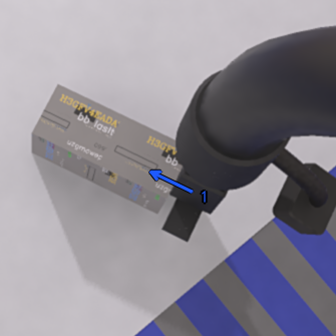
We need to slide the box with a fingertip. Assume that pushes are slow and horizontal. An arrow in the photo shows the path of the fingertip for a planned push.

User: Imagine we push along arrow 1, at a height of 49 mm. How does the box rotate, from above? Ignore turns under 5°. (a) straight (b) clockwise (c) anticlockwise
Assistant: a
